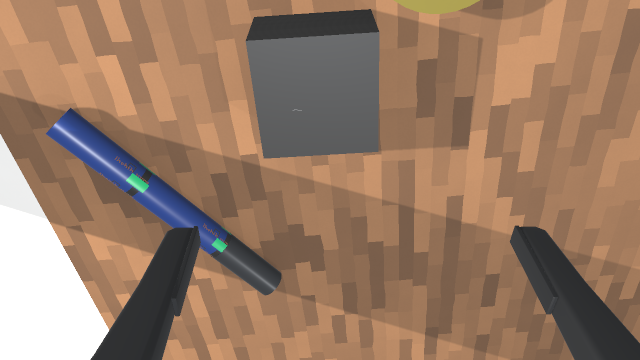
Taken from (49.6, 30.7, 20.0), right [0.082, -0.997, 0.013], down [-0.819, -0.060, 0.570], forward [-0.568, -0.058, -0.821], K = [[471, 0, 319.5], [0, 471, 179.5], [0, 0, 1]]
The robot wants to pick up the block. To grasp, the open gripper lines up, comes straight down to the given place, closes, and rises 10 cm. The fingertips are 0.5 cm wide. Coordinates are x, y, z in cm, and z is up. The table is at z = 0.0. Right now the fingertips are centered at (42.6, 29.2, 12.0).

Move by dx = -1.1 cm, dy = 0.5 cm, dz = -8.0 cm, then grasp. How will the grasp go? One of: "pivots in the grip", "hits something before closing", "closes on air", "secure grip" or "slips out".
closes on air

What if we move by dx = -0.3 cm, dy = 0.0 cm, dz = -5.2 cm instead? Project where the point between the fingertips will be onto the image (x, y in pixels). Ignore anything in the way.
(342, 133)

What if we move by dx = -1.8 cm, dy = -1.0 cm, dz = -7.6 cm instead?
(360, 137)
